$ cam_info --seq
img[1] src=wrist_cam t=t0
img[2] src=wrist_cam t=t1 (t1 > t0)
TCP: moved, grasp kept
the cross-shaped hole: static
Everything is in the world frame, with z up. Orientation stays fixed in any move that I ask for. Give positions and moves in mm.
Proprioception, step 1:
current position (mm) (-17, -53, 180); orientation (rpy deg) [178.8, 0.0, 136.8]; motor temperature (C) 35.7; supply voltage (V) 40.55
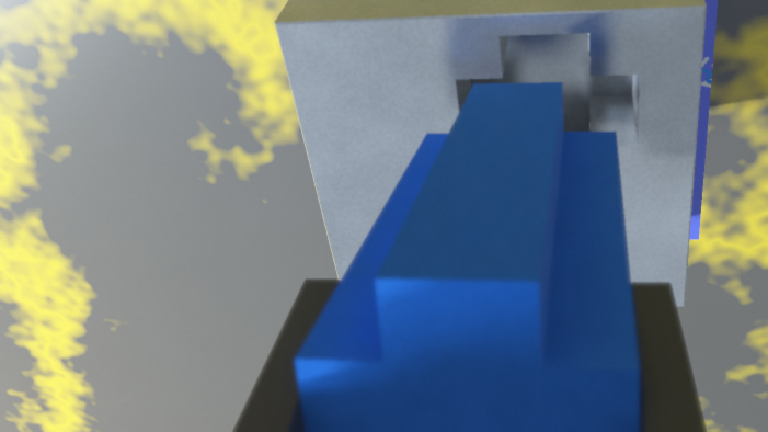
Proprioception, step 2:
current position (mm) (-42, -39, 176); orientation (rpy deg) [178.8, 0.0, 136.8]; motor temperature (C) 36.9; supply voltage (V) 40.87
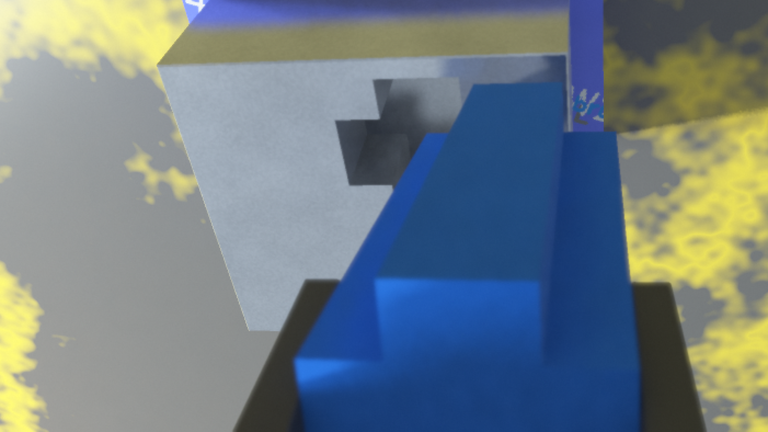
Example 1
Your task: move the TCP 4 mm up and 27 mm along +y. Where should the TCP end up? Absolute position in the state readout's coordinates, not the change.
(-42, -12, 180)
